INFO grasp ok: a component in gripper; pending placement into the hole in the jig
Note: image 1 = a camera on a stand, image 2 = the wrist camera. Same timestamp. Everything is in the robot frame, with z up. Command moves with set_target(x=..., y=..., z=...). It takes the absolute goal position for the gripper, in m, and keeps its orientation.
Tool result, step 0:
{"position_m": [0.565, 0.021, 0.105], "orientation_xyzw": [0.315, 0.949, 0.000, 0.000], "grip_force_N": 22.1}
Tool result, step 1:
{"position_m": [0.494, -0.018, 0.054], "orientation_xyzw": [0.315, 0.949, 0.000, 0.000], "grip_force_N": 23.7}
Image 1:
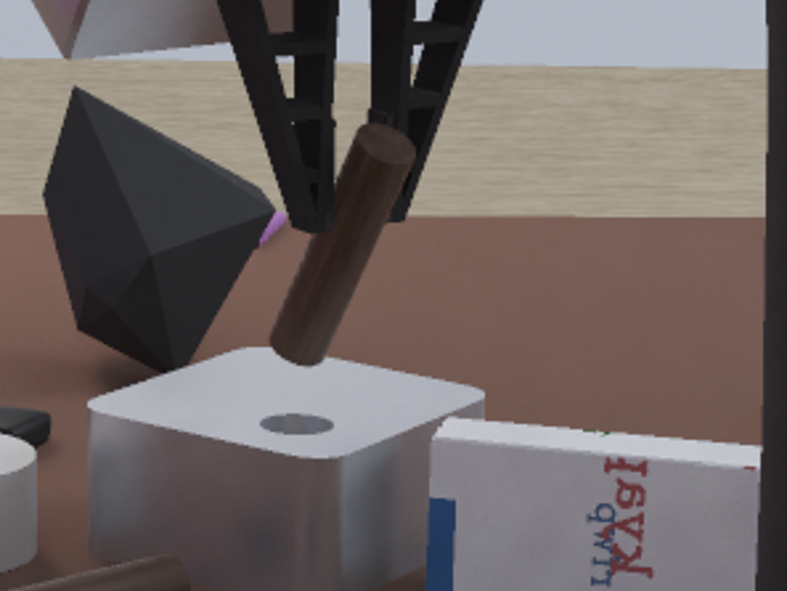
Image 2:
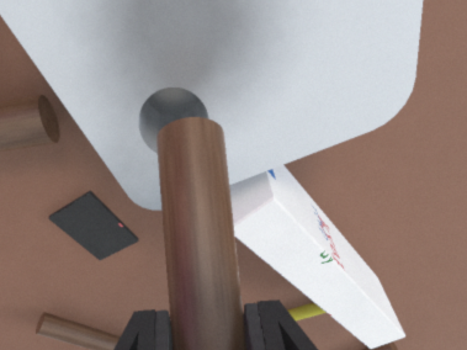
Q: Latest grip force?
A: 23.7 N
